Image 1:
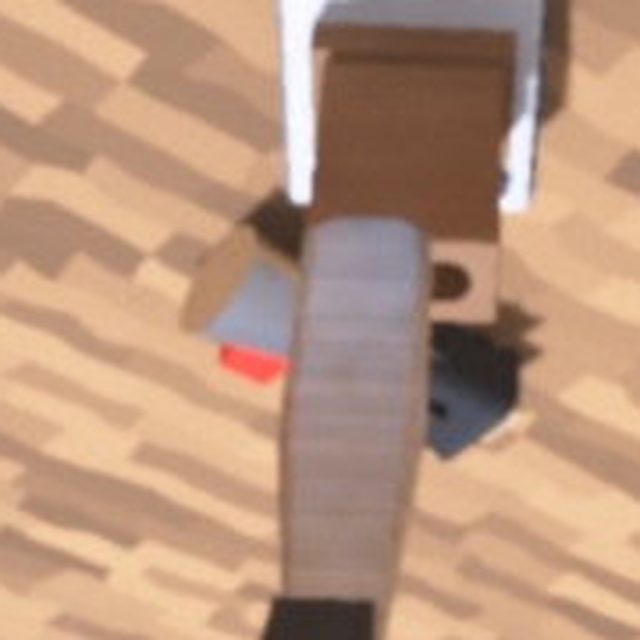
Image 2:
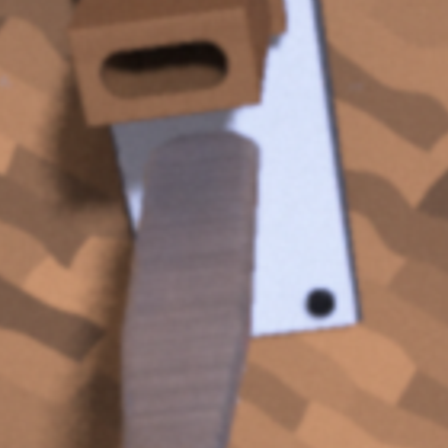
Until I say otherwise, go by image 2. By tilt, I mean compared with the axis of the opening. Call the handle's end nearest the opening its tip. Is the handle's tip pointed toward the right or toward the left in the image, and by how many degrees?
Toward the left, 3°

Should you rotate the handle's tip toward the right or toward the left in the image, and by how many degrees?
Toward the right, 3°

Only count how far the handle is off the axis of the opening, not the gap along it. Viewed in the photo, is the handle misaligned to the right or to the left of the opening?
Right

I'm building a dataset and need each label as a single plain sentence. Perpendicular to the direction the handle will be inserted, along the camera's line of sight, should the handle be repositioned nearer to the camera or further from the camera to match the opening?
It should be repositioned nearer to the camera.

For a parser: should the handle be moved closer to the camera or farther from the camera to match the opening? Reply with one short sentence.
It should be moved closer to the camera.

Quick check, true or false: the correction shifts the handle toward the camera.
True

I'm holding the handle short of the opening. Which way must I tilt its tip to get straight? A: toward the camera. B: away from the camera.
B
